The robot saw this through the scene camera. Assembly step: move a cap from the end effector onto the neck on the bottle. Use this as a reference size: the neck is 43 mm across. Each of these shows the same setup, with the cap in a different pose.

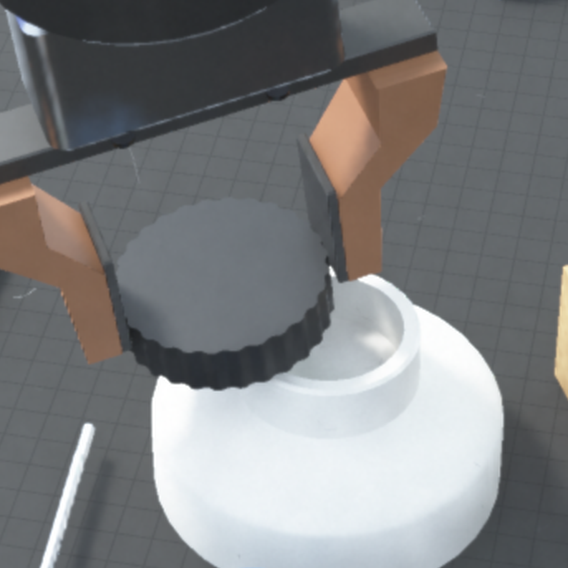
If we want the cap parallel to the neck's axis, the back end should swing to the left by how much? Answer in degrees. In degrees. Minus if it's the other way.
-6
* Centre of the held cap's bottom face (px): x=227, y=310
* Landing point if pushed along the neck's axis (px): x=227, y=320
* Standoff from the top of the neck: 0.3 cm

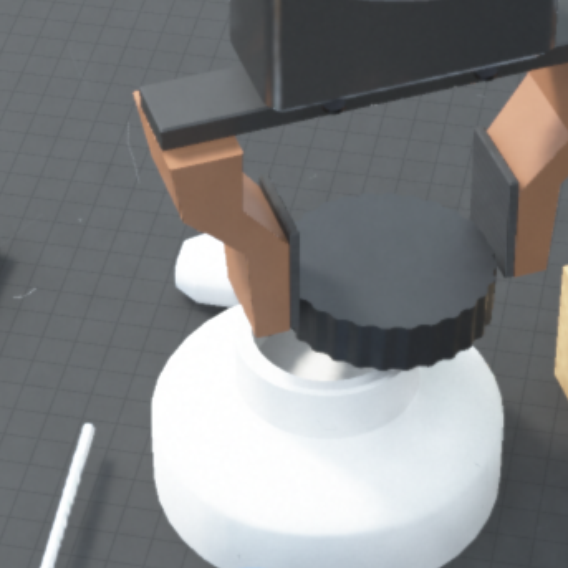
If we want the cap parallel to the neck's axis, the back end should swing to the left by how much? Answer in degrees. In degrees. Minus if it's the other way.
2
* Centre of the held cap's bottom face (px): x=385, y=300
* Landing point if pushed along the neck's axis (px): x=384, y=312
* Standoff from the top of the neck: 0.4 cm

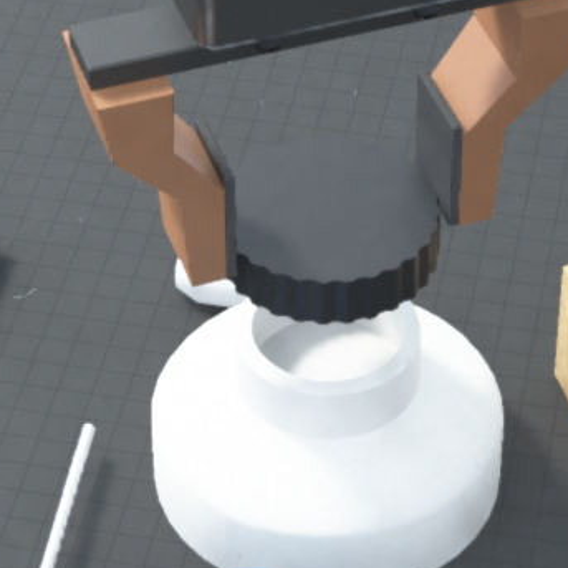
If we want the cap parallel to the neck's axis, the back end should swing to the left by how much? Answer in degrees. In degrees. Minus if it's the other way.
0
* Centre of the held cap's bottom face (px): x=327, y=248
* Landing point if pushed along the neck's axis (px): x=327, y=326
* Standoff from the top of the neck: 2.4 cm
